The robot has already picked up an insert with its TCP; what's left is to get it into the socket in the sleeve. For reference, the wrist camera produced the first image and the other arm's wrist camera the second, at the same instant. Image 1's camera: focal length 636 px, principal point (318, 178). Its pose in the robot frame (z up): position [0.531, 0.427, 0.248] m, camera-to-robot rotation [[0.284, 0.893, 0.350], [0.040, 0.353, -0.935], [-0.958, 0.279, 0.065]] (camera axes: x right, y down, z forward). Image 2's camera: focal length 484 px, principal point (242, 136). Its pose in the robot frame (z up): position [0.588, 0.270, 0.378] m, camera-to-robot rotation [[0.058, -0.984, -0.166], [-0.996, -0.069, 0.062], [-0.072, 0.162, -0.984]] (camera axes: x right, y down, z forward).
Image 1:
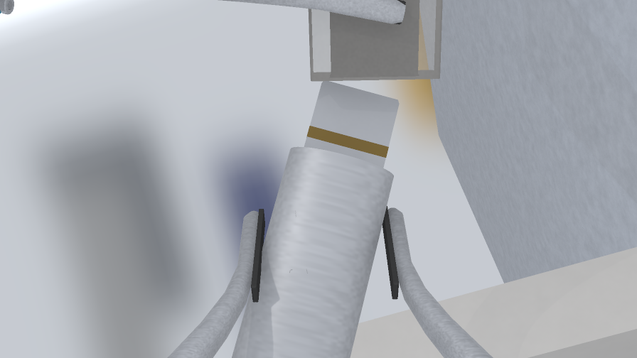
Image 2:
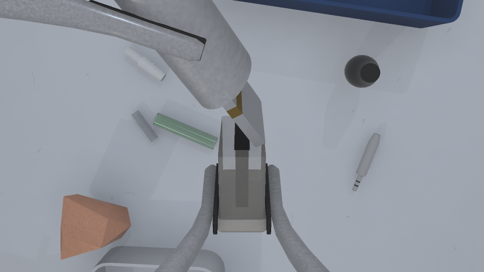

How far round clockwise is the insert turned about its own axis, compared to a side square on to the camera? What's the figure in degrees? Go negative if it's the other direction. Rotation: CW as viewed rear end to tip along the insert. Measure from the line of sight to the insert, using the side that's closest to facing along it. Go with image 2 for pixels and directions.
+19
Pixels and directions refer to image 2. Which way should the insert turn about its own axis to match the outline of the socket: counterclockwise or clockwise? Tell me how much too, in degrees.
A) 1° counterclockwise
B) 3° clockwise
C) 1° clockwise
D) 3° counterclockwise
D
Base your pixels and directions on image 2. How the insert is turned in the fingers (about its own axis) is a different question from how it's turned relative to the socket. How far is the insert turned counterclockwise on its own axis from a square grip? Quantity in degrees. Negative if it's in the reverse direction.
-4
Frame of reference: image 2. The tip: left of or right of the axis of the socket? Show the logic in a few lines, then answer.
Tip at (258, 123), socket at (242, 134)
Gap along the axis ≈ 4.8 mm
Pushed straight in, it lands at (258, 138)
Its miss has a component of 16.7 px right
Scale that way ≈ 3.44 px/mm
Offset = 16.7 / 3.44 = 4.9 mm
So: Right
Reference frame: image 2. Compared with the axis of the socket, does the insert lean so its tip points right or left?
Right
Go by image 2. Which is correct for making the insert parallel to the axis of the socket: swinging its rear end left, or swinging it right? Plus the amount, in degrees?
Right, 31°
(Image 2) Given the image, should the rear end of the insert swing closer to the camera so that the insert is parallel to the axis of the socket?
No
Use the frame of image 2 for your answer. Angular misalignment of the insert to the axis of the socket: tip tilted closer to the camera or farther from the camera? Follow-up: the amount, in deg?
Farther, 18°
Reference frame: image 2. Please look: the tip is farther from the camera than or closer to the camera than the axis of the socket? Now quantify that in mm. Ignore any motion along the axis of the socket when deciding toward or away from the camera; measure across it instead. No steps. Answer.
Closer, 3.0 mm
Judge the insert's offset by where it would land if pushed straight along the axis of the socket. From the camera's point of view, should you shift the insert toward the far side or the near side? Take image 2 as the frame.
The far side
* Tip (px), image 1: (360, 91)
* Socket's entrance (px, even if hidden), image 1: (374, 75)
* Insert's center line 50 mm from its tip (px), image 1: (308, 291)
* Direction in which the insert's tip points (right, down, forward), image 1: [0.25, -0.94, 0.21]
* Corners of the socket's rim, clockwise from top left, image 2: (236, 121), (247, 121), (248, 149), (235, 149)
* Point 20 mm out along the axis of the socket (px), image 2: (242, 68)
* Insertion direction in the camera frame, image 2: [0.00, 0.91, 0.41]
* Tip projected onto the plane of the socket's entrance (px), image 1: (360, 72)
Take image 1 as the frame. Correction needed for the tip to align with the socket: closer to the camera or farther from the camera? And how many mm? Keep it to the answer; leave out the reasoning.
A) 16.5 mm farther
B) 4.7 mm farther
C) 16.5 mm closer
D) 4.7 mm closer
D
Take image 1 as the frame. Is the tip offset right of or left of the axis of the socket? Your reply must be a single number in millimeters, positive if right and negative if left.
-3.2
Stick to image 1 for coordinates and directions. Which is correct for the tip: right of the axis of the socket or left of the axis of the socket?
Left
